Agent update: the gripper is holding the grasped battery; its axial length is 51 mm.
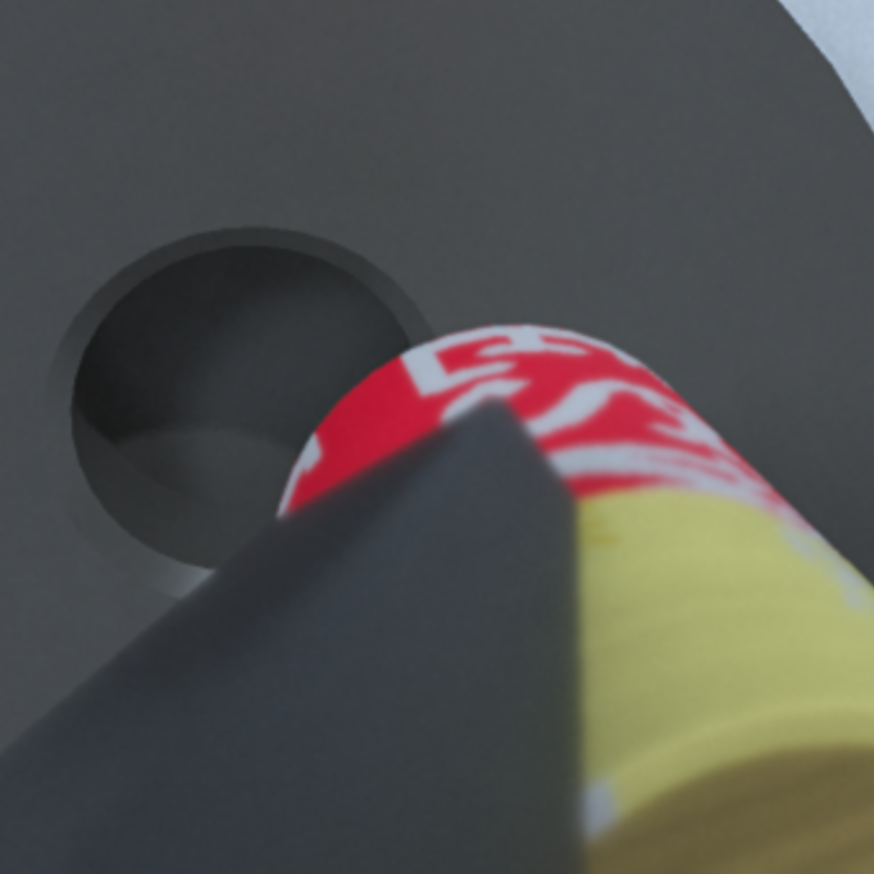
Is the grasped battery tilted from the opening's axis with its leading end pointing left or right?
Left
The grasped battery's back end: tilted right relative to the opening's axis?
Yes
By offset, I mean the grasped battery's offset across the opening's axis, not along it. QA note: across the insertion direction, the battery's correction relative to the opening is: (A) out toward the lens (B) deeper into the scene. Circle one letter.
B
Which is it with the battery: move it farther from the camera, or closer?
Move it farther from the camera, 4.6 mm.
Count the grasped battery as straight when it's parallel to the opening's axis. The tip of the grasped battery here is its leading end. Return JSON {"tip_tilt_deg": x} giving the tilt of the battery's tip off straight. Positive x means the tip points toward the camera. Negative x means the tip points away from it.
{"tip_tilt_deg": -3.3}
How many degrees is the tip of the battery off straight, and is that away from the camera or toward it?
3.3°, away from the camera
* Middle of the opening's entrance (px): (250, 421)
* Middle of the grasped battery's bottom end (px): (504, 546)
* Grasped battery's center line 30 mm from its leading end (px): (639, 795)
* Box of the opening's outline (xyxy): [69, 253, 424, 582]
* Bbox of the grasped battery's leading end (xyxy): [273, 324, 721, 762]
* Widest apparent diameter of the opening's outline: 357 px
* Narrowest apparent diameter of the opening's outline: 327 px
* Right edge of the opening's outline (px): (423, 385)
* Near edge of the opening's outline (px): (216, 256)
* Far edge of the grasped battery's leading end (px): (541, 753)
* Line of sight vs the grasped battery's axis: 23.1°
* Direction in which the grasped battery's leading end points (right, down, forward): [-0.26, -0.17, 0.95]
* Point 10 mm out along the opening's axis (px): (253, 470)
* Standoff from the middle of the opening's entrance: 40.8 mm
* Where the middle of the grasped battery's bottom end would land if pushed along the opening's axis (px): (427, 327)
